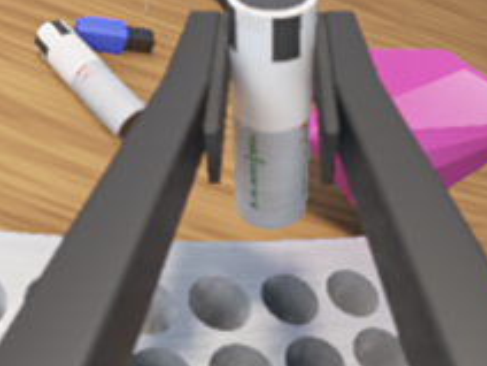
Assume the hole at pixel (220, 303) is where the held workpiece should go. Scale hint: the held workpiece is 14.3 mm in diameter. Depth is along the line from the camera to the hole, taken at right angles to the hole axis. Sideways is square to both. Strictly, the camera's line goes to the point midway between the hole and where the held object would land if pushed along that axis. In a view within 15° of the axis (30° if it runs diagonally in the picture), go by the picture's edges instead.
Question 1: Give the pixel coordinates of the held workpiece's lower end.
(270, 204)
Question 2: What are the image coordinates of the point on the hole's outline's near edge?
(205, 325)
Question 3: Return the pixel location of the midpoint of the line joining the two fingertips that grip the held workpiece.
(271, 36)
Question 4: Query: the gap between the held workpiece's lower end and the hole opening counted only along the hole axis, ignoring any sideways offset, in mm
29
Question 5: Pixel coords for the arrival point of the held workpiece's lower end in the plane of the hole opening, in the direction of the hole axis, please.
(223, 280)
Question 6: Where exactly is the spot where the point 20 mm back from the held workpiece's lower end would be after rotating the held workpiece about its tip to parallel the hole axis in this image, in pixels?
(311, 137)
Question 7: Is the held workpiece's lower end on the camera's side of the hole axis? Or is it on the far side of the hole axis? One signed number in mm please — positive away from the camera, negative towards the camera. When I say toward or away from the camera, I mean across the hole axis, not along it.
6
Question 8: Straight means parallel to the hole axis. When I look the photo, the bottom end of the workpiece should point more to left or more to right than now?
left
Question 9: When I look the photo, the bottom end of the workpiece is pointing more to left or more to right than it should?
right
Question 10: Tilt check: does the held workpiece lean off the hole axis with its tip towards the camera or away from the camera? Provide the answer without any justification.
Away
